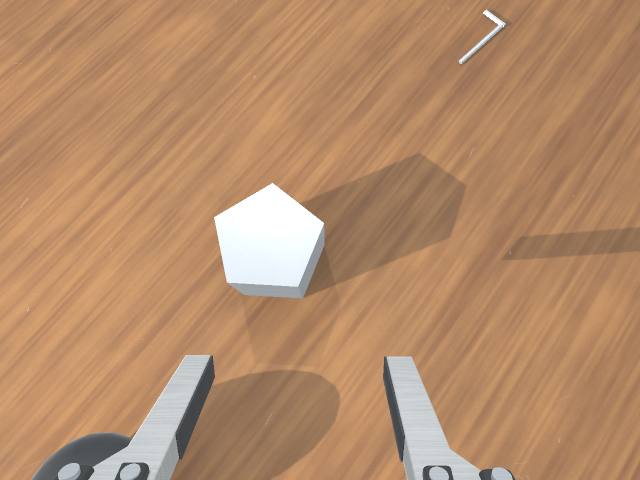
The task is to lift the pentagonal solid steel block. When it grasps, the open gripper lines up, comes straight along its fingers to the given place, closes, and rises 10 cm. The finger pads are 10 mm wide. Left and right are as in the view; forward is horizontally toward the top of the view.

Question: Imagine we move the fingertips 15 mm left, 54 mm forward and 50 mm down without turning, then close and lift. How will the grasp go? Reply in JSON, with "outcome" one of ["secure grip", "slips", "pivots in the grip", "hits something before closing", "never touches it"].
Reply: {"outcome": "secure grip"}

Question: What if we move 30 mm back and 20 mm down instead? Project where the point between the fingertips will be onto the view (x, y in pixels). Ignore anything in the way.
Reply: [300, 443]

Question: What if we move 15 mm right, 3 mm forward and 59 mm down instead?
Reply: [334, 356]

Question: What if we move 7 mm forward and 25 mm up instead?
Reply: [293, 347]

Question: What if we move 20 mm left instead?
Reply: [245, 366]

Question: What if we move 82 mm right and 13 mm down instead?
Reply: [505, 365]

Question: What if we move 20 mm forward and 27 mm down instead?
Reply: [303, 317]

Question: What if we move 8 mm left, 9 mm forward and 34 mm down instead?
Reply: [287, 343]
